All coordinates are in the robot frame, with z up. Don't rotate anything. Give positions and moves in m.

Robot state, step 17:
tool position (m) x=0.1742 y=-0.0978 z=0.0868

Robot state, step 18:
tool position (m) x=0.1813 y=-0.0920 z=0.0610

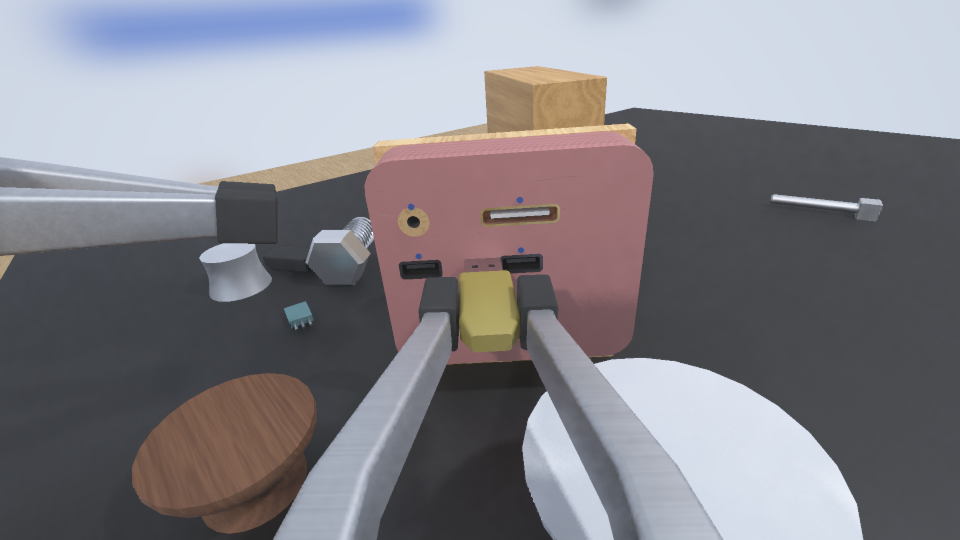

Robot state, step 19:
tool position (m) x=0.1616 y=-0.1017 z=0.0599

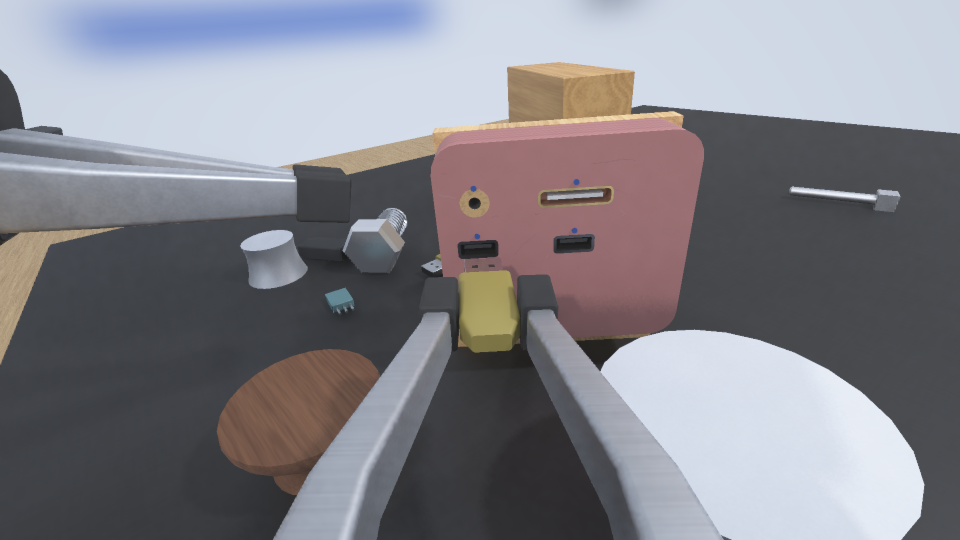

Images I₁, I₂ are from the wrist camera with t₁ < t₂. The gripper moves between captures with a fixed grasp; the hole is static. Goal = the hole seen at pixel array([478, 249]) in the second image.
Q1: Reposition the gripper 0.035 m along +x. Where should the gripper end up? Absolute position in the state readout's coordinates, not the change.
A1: x=0.1966 y=-0.1017 z=0.0599
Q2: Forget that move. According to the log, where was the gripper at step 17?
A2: x=0.1742 y=-0.0978 z=0.0868
